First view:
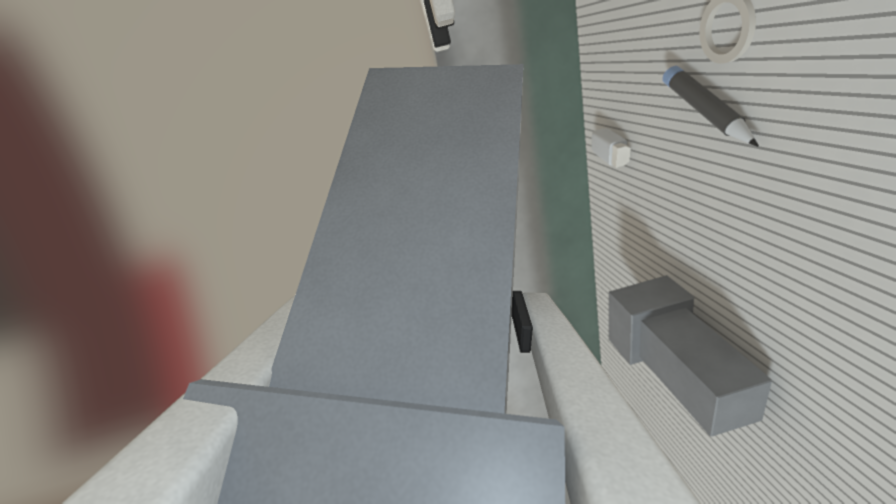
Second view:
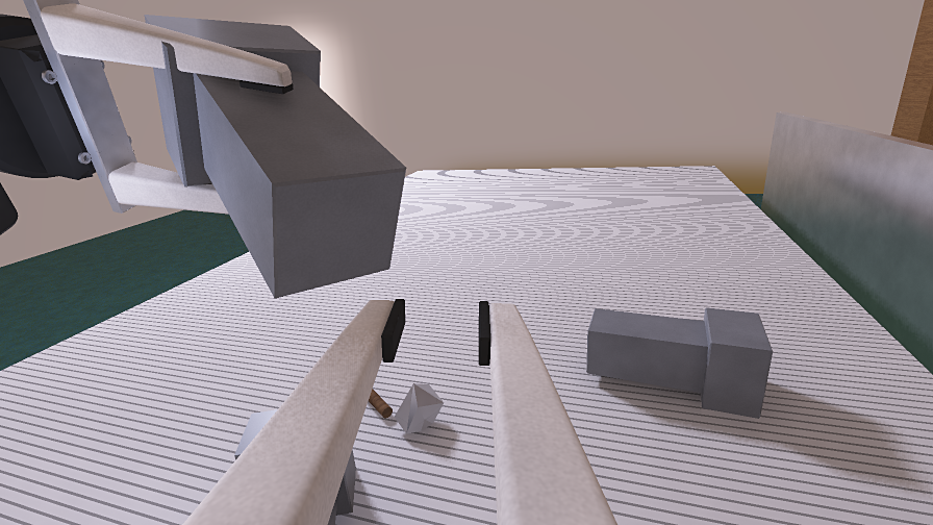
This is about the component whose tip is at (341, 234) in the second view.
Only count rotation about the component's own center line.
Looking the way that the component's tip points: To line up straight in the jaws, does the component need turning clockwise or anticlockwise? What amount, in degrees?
6.4° clockwise
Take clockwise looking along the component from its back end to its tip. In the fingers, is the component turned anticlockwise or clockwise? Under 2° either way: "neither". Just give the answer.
Anticlockwise
